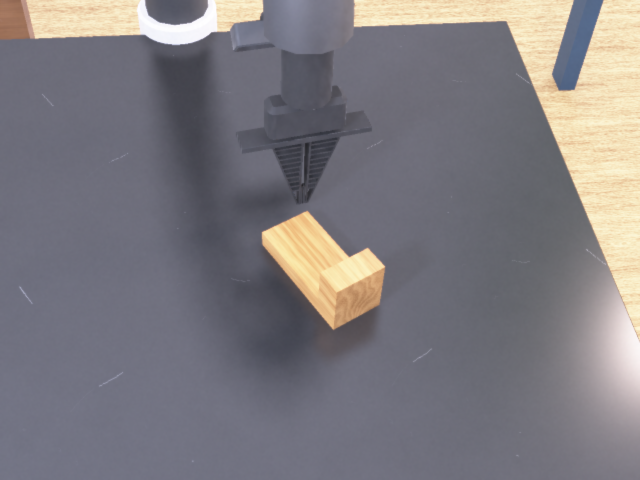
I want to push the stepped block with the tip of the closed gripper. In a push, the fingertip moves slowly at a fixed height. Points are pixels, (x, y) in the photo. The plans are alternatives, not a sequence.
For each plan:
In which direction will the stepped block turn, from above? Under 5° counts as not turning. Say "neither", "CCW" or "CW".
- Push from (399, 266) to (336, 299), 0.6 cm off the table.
CW
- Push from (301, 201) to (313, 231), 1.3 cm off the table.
neither
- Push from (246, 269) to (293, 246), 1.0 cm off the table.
CW
